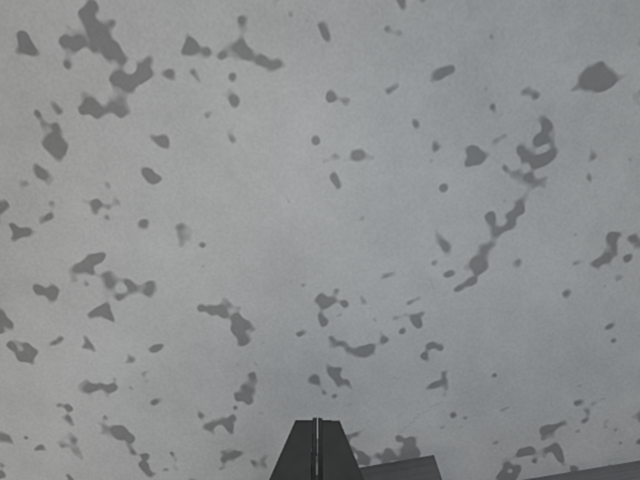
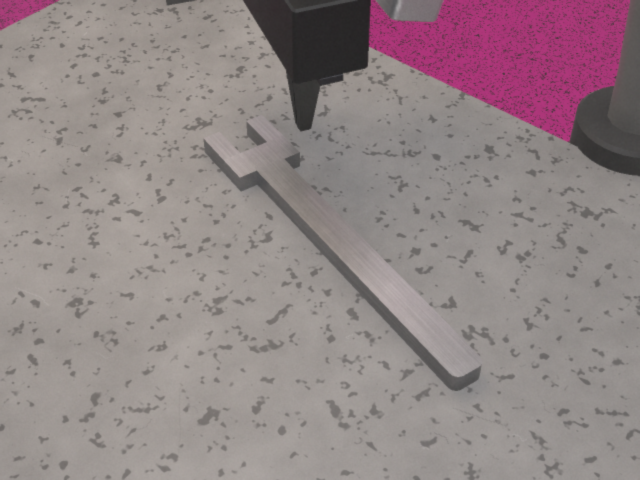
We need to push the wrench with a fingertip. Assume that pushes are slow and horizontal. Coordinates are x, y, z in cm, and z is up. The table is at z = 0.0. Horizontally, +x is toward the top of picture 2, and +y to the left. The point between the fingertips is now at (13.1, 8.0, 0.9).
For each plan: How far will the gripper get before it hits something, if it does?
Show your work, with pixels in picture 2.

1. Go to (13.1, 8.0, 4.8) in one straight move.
Path of the gripper's tip: (303, 127) to (302, 85)
Height above the table: 0.9 cm to 4.8 cm
Nothing is in the way.
Answer: All the way
